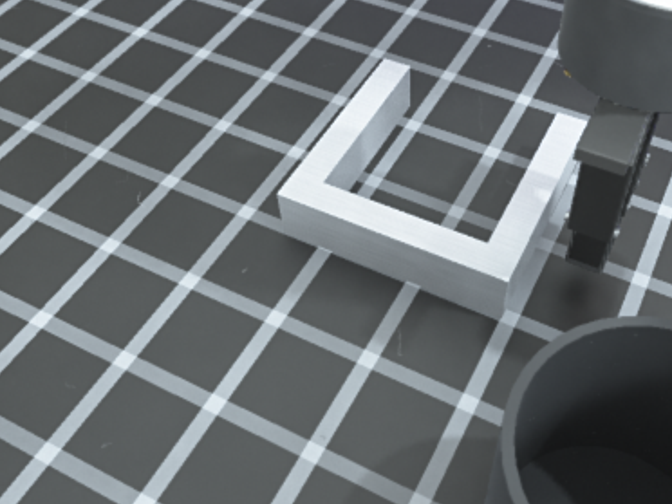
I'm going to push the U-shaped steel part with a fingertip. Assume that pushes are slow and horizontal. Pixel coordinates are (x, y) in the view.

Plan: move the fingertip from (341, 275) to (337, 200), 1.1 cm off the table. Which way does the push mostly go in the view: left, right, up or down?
up

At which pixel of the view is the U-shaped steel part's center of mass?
(426, 193)

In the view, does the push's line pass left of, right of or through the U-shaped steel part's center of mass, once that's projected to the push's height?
Left of it

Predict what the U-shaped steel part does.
It slides, and turns clockwise by about 20° (seen from above).
